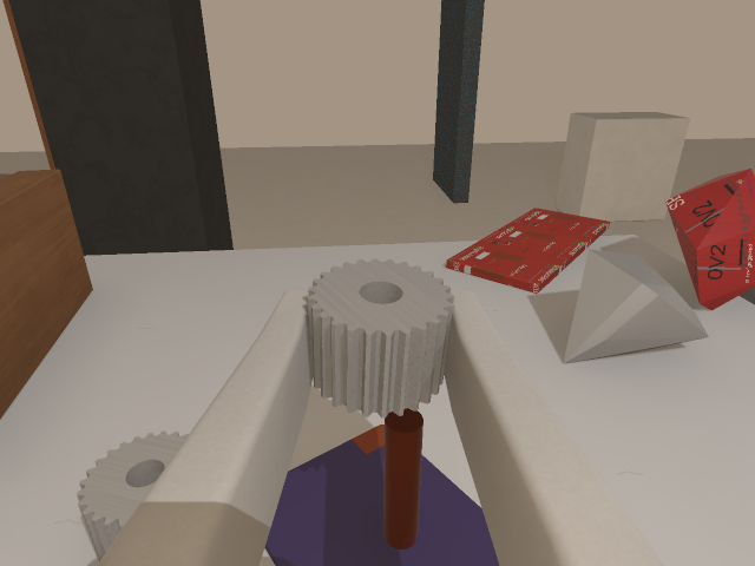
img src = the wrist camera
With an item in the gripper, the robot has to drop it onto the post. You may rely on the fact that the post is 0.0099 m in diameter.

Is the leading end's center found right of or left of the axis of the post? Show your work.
Leading end at (377, 369), post at (404, 419)
Gap along the axis ≈ 11.7 mm
Pushed straight on, it lands at (377, 405)
Its miss has a component of 27.0 px left
Scale that way ≈ 3.85 px/mm
Offset = 27.0 / 3.85 = 7.0 mm
Final answer: left
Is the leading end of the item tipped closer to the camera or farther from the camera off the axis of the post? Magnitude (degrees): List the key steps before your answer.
Leading end at (377, 369)
20 mm back along its center line: (380, 302)
If it were straight, that would be at (377, 299)
The difference has a component of 3.2 px closer to the camera
At about 1.96 px/mm, that's 3.2 / 1.96 = 1.6 mm
Its upper end leans asin(1.6 / 20) = 5° that way, so its leading end points farther from the camera
Final answer: 5° farther
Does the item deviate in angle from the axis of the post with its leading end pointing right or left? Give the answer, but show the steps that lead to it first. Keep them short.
Leading end at (377, 369)
20 mm back along its center line: (380, 302)
If it were straight, that would be at (377, 299)
The difference has a component of 3.7 px right
At about 4.24 px/mm, that's 3.7 / 4.24 = 0.9 mm
Its upper end leans asin(0.9 / 20) = 3° that way, so its leading end points left
Final answer: left
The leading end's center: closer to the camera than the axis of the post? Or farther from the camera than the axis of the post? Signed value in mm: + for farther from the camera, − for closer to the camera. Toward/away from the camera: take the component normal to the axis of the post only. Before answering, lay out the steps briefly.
Leading end at (377, 369), post at (404, 419)
Gap along the axis ≈ 11.7 mm
Pushed straight on, it lands at (377, 405)
Its miss has a component of 13.1 px farther from the camera
Scale that way ≈ 2.56 px/mm
Offset = 13.1 / 2.56 = 5.1 mm
Final answer: +5.1
